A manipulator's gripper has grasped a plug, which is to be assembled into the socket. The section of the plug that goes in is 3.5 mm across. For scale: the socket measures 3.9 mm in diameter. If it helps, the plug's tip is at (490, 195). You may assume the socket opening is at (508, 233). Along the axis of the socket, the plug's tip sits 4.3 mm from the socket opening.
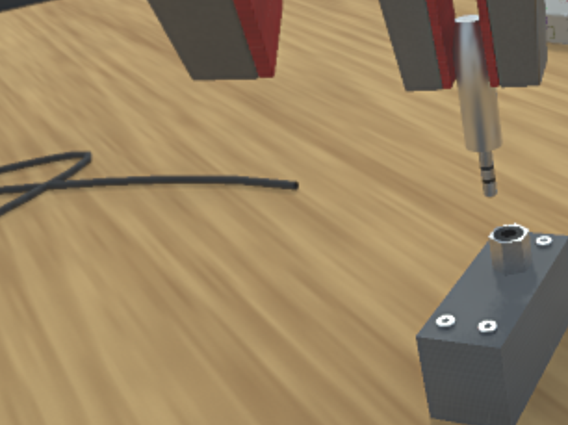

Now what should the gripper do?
Move the plug 3 mm right and 13 mm closer to the camera. Then guide it straight in.

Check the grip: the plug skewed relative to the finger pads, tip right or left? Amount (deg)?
0 degrees
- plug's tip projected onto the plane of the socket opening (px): (492, 210)
